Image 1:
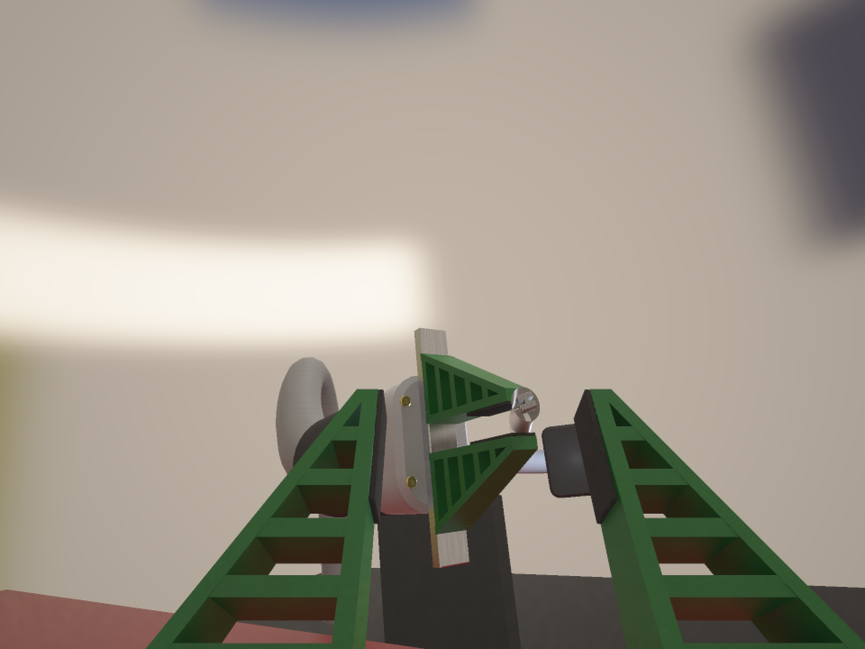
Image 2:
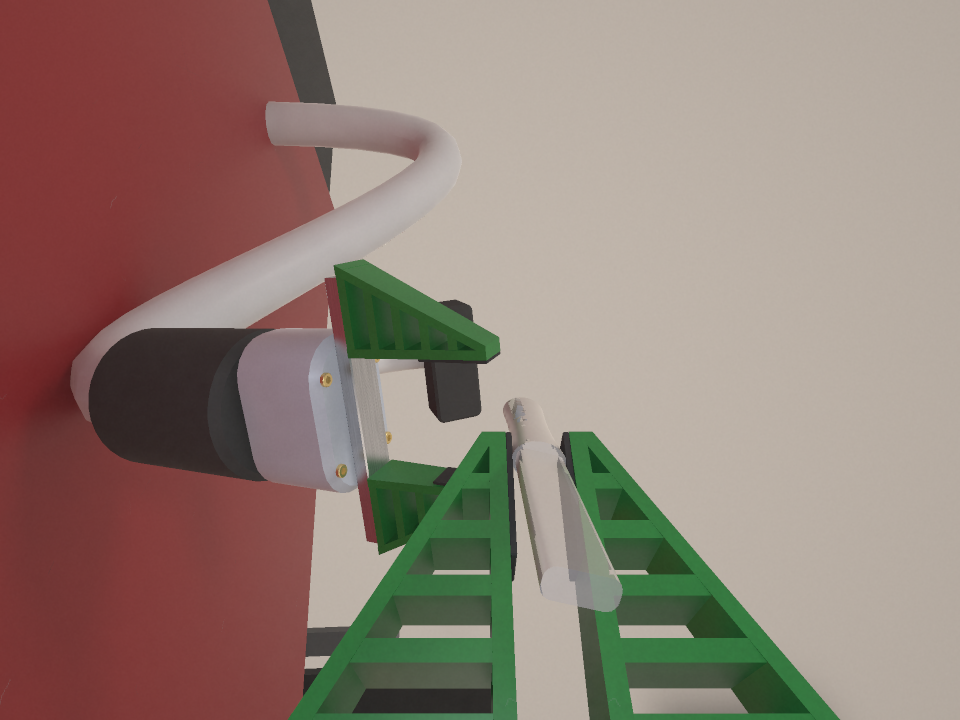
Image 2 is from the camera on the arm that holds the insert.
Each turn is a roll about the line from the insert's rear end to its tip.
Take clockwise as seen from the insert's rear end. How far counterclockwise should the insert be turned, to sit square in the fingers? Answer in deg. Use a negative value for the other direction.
13
